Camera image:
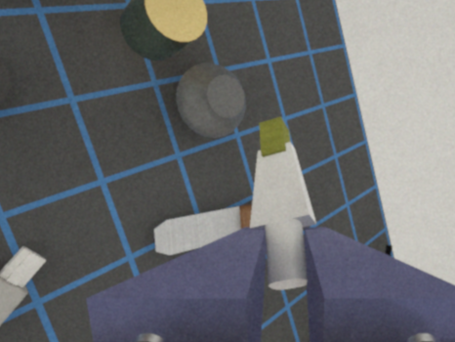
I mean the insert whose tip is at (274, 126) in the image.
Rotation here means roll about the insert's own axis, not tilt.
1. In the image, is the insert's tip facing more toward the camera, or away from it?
away

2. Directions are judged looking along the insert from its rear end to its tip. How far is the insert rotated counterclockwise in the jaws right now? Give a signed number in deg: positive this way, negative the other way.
19

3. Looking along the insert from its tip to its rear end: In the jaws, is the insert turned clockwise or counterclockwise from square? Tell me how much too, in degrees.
19° clockwise

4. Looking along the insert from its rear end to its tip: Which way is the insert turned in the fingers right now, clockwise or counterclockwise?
counterclockwise
